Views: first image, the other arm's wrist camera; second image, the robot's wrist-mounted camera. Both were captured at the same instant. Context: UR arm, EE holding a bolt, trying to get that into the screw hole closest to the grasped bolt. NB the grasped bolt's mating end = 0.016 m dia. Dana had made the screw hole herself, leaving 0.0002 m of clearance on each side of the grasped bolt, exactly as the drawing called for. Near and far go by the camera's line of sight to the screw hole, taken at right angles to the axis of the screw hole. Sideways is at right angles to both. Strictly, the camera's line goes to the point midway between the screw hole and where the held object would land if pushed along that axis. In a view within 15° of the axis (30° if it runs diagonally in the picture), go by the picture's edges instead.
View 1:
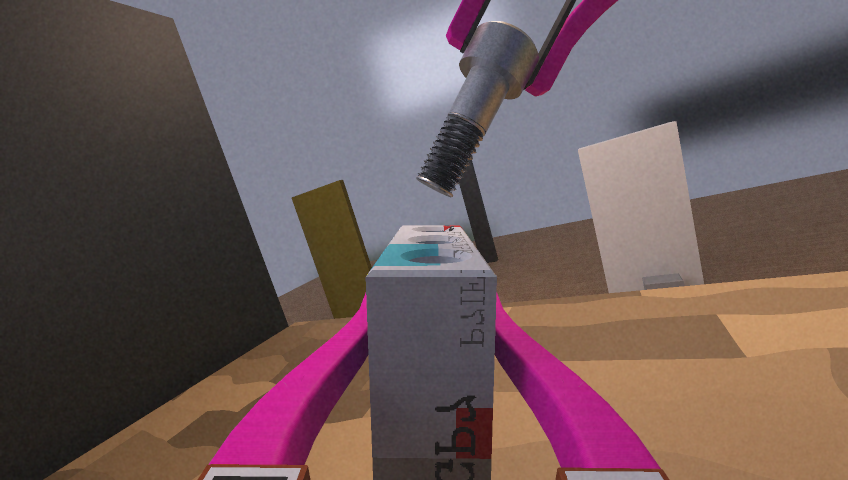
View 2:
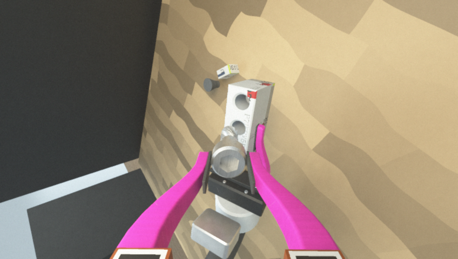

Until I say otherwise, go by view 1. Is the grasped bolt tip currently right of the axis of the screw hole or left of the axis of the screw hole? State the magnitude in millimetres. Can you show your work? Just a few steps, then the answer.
Tip at [433, 188], screw hole at [434, 239]
Gap along the axis ≈ 18.7 mm
Pushed straight in, it lands at [433, 238]
Its miss has a component of 0.9 px left
Scale that way ≈ 2.67 px/mm
Offset = 0.9 / 2.67 = 0.3 mm
Answer: left, 0.3 mm
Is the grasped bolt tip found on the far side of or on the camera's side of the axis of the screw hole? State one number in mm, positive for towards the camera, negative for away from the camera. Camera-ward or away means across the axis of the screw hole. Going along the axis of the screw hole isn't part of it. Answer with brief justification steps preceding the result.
View 1: tip at [433, 188], screw hole at [434, 239]
View 2: tip at [229, 132], screw hole at [237, 128]
Let g be the gap along the axis, d the offset away from view 1's camera, and s the offset to the right in view 1
s ≈ -0.4 mm
In view 1 it looks 18.8 mm out along the axis: 0.99 g + 0.16 d = 18.8
In view 2 it looks 9.1 mm out along the axis: 0.54 g - 0.64 d - 0.55 s = 9.1
Solving: g = 18.7 mm, d = 1.9 mm
Answer: -1.9
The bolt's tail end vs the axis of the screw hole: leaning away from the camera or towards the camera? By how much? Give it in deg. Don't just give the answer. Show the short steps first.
If it were straight, the bolt would be seen about 89° from end-on
It's seen about 94° from end-on
Its tail end leans 94 - 89 = 5° away from the camera, so its tip points towards the camera
Answer: away, 5 deg
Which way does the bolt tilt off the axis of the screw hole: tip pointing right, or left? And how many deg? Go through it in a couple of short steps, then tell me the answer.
Tip at [433, 188]
50 mm back along its center line: [498, 62]
If it were straight, that would be at [433, 41]
The difference has a component of 66.2 px right
At about 2.86 px/mm, that's 66.2 / 2.86 = 23.1 mm
Its tail end leans asin(23.1 / 50) = 28° that way, so its tip points left
Answer: left, 28 deg
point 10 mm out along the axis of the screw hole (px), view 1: [434, 212]
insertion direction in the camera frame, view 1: [0.01, 0.99, 0.16]
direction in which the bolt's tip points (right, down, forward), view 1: [-0.46, 0.88, 0.08]
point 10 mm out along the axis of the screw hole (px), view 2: [233, 131]
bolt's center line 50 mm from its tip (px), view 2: [229, 158]
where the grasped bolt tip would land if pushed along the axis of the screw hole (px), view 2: [237, 126]
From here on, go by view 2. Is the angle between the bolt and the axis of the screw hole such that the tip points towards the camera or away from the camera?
away
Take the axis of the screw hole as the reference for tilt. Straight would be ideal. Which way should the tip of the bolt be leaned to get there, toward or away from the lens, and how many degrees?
Toward the lens, 23°
